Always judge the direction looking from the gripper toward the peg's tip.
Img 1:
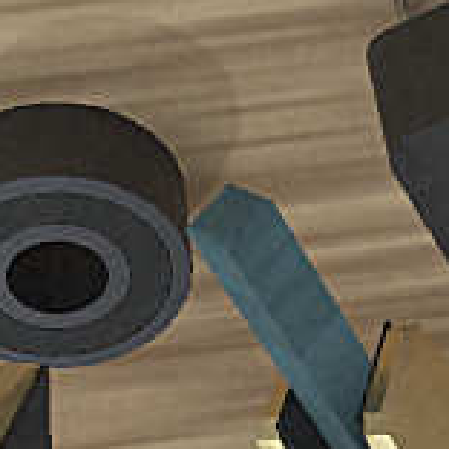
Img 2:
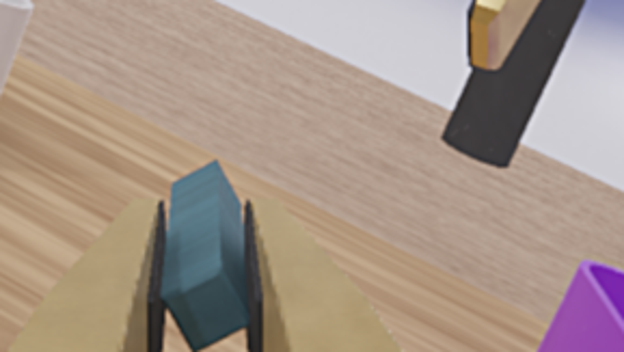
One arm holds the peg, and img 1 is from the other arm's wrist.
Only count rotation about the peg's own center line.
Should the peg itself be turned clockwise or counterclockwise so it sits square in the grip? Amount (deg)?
clockwise, 28°
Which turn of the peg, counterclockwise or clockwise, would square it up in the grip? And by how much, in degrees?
clockwise, 28°
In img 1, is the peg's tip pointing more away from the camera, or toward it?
toward
